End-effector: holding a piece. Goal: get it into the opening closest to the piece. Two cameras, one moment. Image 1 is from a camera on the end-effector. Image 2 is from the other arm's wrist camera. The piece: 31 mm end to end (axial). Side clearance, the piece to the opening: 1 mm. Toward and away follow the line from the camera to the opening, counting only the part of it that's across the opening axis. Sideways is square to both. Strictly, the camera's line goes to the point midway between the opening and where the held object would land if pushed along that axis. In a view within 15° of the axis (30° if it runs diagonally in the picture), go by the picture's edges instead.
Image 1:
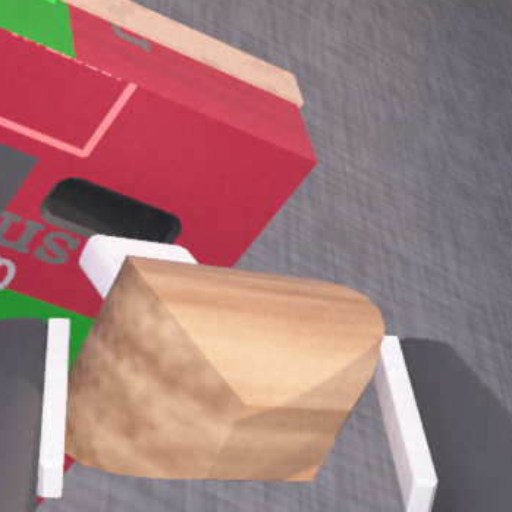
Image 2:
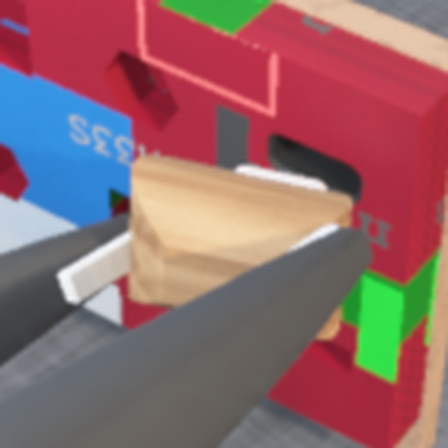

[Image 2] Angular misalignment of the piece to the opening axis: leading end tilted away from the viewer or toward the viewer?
away
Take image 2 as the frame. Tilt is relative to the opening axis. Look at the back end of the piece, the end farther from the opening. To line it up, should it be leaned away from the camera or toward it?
Away
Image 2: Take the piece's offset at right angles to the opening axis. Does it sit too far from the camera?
No.
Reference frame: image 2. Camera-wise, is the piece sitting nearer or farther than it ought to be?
nearer
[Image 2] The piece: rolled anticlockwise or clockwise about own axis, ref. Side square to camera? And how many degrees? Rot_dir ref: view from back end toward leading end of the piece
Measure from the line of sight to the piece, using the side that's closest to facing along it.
anticlockwise, 27°
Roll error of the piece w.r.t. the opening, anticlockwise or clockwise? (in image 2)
anticlockwise
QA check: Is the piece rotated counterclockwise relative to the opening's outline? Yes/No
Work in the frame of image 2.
Yes
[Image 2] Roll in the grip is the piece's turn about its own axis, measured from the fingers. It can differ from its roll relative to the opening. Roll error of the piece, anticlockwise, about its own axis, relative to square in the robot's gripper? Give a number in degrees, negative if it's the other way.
-22
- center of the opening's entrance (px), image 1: (111, 219)
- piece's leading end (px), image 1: (132, 255)
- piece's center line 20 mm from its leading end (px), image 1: (219, 368)
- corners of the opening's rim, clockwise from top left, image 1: (66, 178), (181, 223), (154, 257), (40, 214)
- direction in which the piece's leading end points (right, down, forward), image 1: [-0.43, -0.48, 0.77]
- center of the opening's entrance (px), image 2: (314, 168)
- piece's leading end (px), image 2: (281, 185)
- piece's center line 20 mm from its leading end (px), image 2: (238, 246)
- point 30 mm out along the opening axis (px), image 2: (199, 278)
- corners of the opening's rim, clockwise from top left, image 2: (271, 133), (359, 172), (356, 203), (270, 165)
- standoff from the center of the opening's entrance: 9 mm
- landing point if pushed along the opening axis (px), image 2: (314, 154)
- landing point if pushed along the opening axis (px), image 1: (123, 202)
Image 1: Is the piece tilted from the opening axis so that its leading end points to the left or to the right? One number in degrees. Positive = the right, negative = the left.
-20
